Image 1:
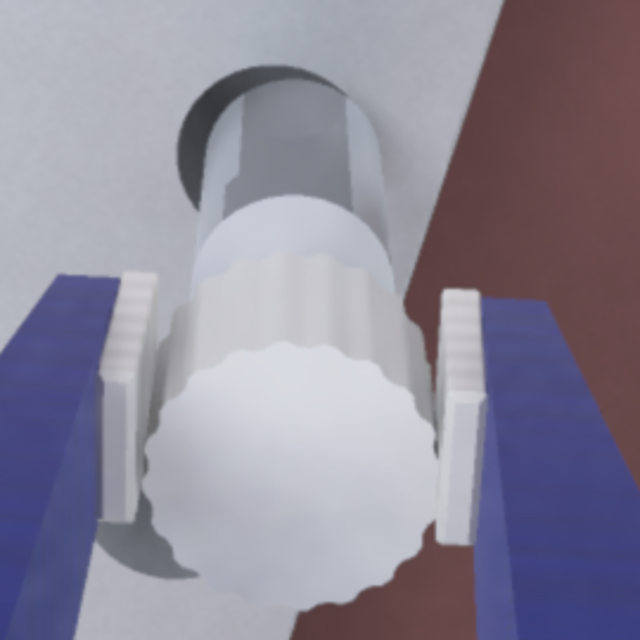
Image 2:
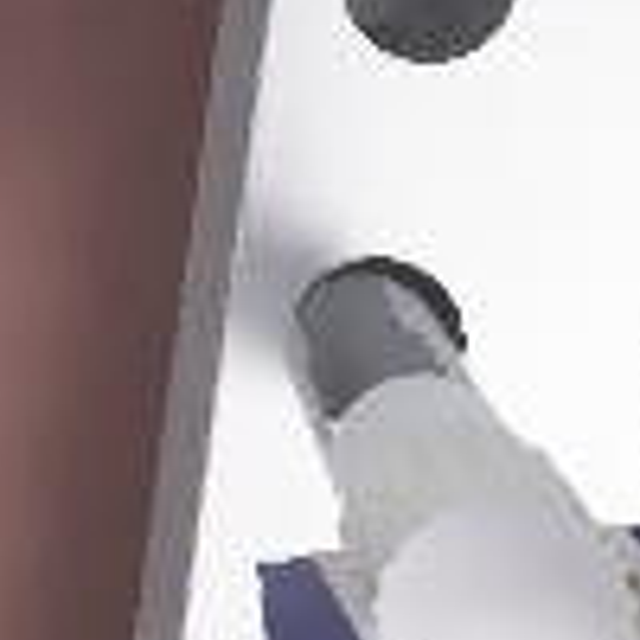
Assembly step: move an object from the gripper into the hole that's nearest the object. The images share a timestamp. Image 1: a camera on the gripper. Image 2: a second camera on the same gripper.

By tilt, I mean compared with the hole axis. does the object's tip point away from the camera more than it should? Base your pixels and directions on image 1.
yes
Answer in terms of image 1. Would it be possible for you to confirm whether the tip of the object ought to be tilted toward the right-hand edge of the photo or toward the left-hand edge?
It ought to be tilted toward the right-hand edge.
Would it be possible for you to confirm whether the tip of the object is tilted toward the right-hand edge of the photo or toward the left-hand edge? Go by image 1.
It is tilted toward the left-hand edge.
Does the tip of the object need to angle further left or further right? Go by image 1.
Further right
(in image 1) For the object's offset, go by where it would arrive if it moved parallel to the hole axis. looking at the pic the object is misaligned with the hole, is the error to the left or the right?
to the right
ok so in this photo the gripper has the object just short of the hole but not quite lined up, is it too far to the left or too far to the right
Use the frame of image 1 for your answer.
too far to the right
